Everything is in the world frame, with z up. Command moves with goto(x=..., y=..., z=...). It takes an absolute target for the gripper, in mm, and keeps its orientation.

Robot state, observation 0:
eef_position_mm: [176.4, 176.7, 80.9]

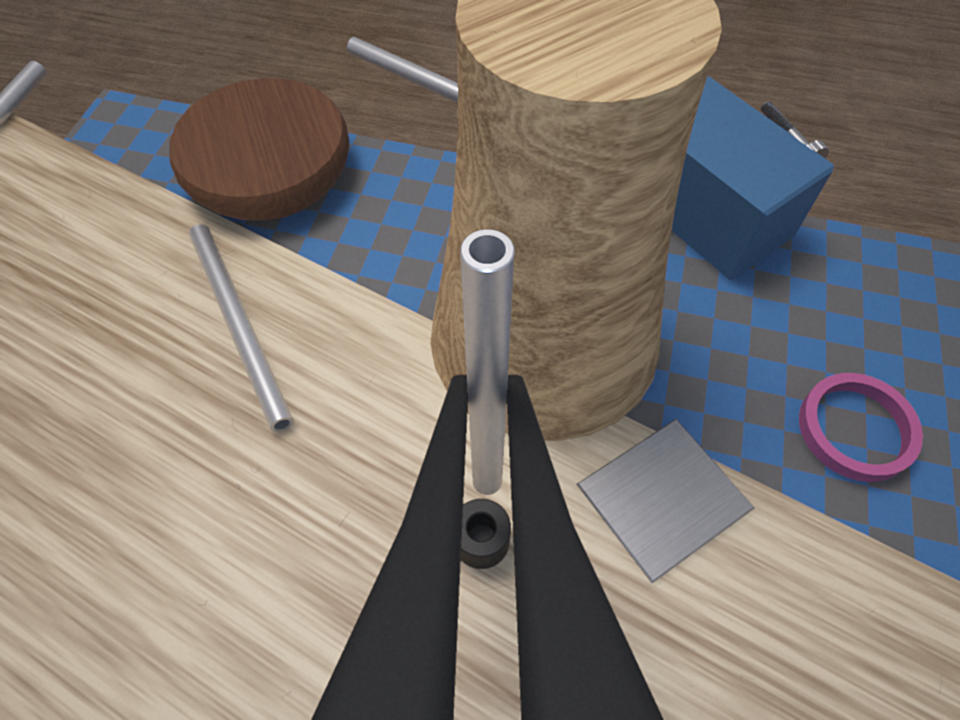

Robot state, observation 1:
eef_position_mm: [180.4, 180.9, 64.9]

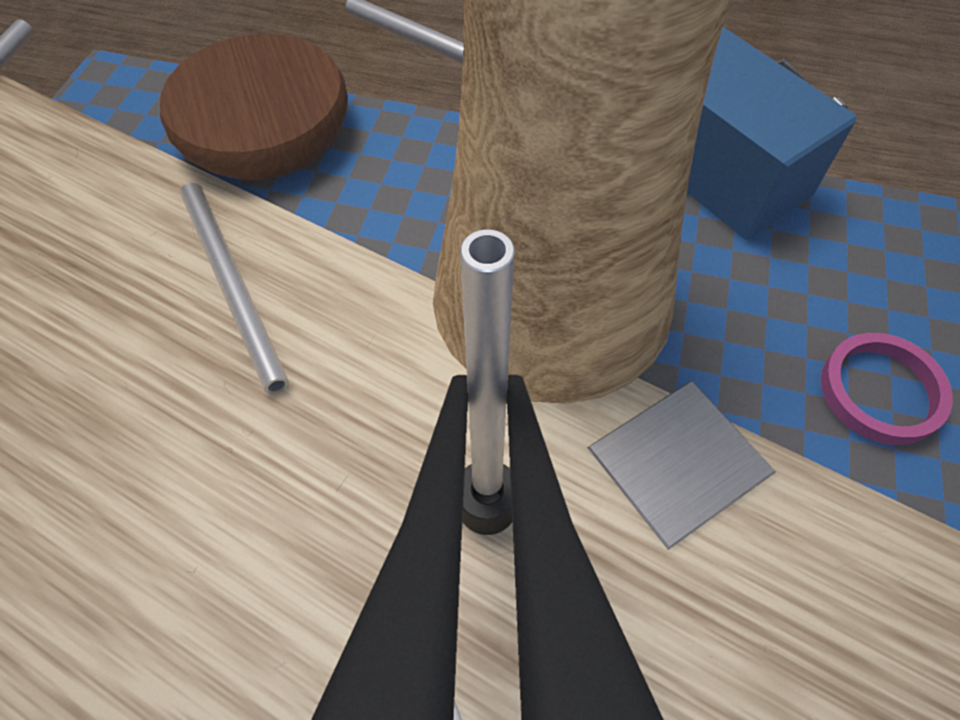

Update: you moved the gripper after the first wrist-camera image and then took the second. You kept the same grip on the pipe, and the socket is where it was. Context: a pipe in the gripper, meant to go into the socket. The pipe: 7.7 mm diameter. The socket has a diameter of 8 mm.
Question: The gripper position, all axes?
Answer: [180.4, 180.9, 64.9]
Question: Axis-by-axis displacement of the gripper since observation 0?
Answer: [4.0, 4.2, -16.0]
